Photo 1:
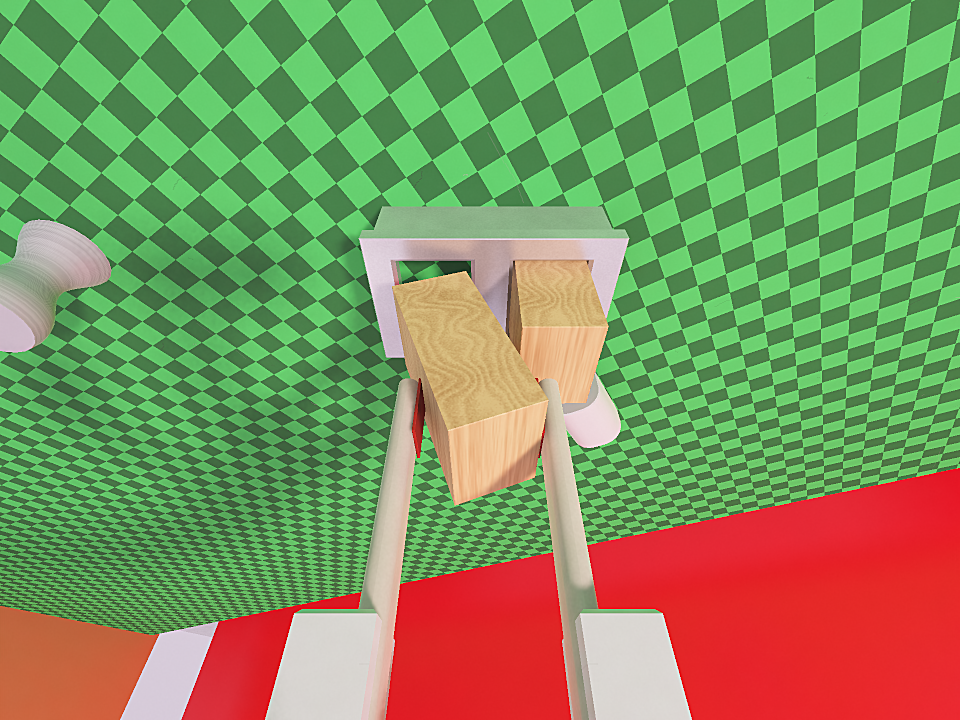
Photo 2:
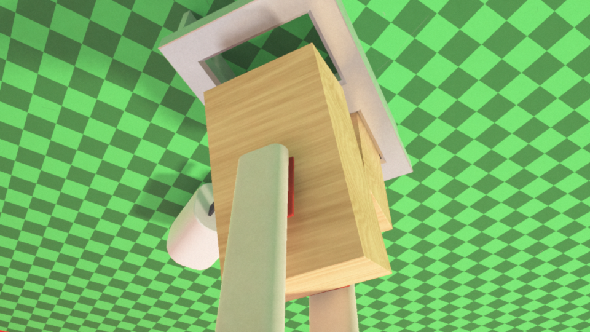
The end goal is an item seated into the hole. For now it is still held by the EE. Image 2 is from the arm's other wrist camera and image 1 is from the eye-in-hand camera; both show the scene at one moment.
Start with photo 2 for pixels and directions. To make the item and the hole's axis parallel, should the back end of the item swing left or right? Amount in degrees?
Left, 11.6°

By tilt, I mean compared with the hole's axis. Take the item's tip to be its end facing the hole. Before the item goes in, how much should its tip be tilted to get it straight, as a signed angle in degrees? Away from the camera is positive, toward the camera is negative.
+17.0°

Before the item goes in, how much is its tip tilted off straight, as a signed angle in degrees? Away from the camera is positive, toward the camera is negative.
-17.0°

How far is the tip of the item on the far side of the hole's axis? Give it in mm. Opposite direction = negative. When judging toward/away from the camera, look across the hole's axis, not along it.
-1.0

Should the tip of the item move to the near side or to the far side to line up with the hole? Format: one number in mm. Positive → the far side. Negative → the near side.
1.0
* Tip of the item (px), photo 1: (433, 320)
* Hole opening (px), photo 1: (436, 305)
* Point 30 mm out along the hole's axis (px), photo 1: (431, 353)
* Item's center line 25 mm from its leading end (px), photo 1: (452, 359)
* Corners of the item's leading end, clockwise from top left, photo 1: (391, 285), (465, 270), (467, 348), (405, 364)
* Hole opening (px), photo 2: (274, 72)
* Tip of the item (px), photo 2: (275, 89)
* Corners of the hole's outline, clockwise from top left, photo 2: (203, 63), (307, 15), (342, 82), (246, 120)
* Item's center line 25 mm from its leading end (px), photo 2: (286, 149)
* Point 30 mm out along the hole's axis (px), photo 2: (270, 124)
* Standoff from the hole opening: 11.9 mm
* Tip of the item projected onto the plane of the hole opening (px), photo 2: (276, 70)
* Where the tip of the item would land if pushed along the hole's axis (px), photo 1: (435, 302)

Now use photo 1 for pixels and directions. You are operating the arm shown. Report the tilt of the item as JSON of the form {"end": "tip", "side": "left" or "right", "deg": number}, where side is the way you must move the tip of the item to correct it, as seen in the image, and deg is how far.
{"end": "tip", "side": "right", "deg": 20.0}
